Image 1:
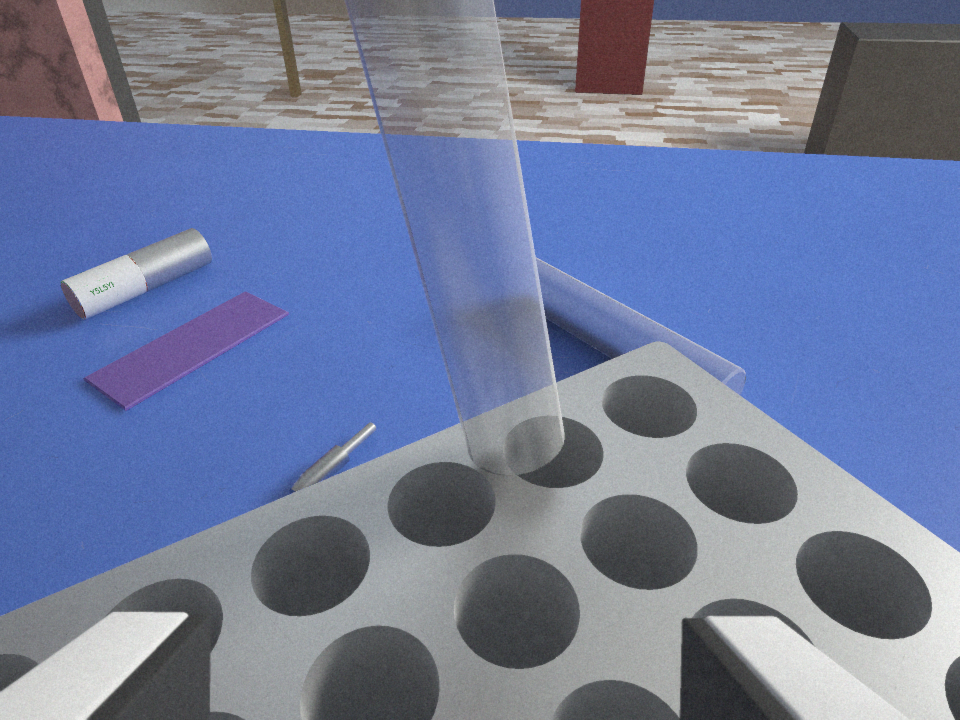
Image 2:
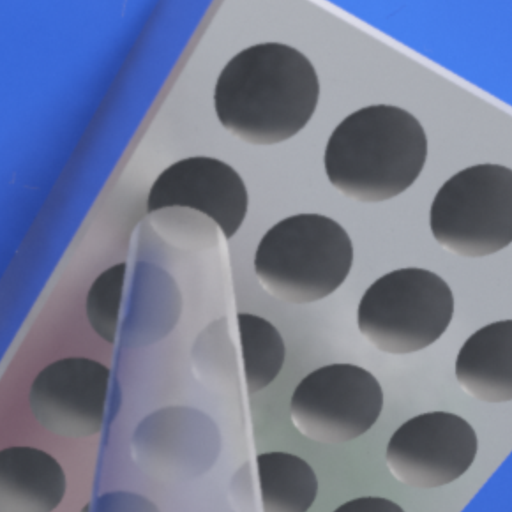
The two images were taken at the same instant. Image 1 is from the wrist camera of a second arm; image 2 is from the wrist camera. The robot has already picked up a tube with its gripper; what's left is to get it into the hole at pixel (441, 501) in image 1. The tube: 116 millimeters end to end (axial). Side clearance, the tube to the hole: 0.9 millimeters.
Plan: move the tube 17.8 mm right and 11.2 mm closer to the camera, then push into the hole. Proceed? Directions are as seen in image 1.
Not yet. That move goes the wrong way. Swing the tube's tail end 10° right and 4° closer to the camera, pivoting on its tip. Shift the tube 17.8 mm left and 11.2 mm closer to the camera. Then push it straight in.
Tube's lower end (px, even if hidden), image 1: (516, 443)
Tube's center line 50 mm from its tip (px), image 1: (475, 254)
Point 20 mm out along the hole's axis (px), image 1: (436, 439)
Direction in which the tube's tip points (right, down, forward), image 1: [0.20, 0.81, 0.55]
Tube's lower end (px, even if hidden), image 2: (177, 248)
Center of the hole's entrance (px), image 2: (134, 305)
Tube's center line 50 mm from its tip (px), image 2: (176, 377)
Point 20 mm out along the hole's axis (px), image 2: (144, 348)
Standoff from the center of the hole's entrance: 6.9 mm
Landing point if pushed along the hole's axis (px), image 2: (172, 236)
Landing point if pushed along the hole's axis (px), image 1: (515, 463)

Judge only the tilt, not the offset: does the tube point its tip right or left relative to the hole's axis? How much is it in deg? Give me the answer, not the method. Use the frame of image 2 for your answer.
Right, 10°

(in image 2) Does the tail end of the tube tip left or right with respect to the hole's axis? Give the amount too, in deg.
Left, 10°
